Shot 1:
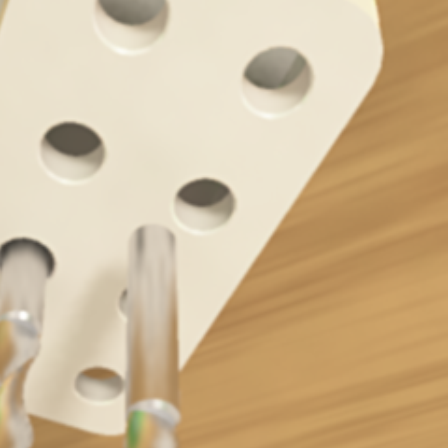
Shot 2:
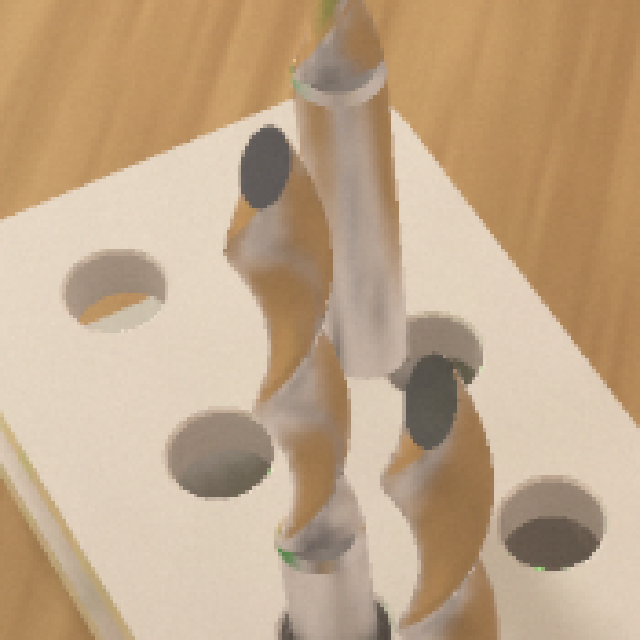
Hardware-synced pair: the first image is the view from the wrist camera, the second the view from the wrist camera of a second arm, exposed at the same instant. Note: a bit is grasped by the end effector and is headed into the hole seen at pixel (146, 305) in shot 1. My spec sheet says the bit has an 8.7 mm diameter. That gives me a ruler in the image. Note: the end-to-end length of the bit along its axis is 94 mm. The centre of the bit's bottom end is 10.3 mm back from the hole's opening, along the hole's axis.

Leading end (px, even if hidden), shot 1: [152, 241]
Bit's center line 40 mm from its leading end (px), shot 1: [152, 411]
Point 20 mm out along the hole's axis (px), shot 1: [145, 378]
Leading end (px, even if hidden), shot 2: [368, 351]
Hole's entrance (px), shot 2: [552, 522]
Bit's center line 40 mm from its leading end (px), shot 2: [339, 84]
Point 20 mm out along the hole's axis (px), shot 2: [552, 412]
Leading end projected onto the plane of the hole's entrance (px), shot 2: [374, 408]
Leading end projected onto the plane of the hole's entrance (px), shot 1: [152, 203]
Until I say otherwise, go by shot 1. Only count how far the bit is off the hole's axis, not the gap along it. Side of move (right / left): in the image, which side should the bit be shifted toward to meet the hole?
Left
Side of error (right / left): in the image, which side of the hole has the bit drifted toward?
Right
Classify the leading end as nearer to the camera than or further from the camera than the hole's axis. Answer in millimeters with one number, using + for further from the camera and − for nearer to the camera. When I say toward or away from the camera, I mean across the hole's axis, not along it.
-24
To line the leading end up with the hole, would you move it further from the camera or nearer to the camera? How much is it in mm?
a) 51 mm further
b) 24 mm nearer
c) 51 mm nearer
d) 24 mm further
d
